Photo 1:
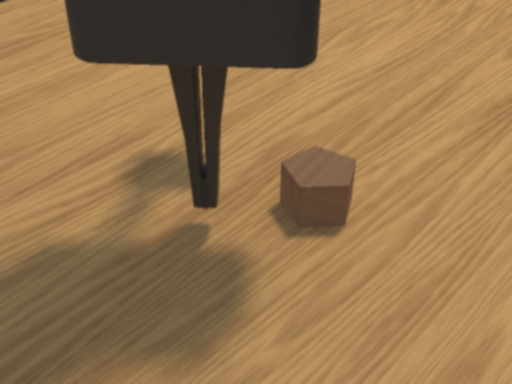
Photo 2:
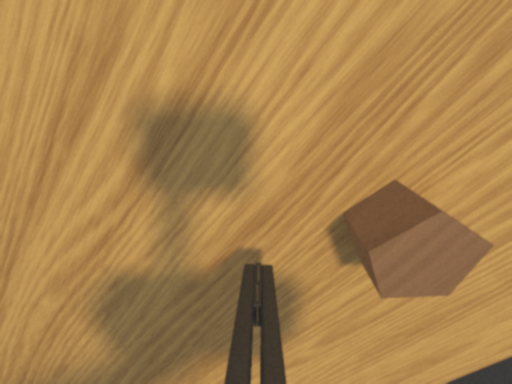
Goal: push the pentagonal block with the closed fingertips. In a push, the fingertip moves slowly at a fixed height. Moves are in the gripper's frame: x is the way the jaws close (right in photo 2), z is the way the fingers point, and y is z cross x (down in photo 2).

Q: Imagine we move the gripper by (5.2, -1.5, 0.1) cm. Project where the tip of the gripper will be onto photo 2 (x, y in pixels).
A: (374, 252)

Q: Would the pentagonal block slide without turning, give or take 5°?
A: Yes.
